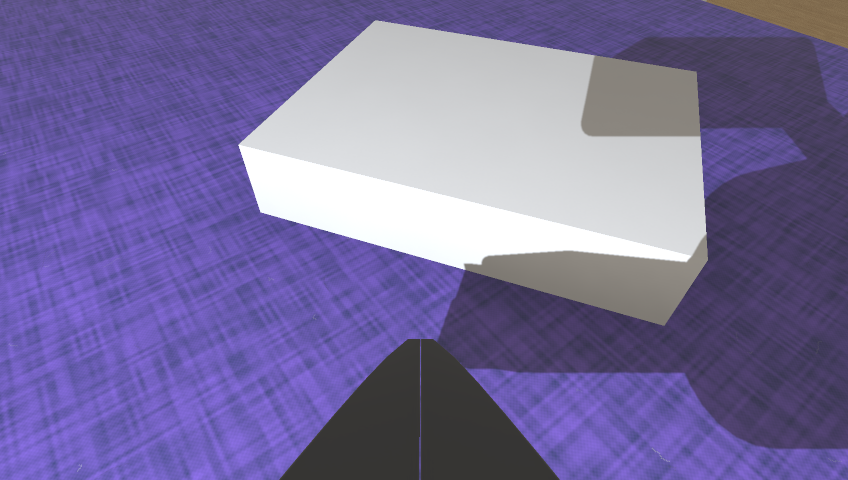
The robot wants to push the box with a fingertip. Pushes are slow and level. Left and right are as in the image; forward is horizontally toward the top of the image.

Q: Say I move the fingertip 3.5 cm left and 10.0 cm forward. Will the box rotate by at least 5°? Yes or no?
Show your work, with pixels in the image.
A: The push goes from (420, 358) to (342, 156).
In the image, it goes mostly up.
The center of mass is at (487, 139).
The push's line passes left of the center of mass.
Pushing up, left of the center of mass, turns it clockwise.
Answer: Yes

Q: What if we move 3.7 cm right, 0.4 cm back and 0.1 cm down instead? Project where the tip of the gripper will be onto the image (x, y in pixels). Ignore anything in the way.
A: (547, 372)

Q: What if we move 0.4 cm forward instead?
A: (420, 347)

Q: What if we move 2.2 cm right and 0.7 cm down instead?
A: (491, 369)
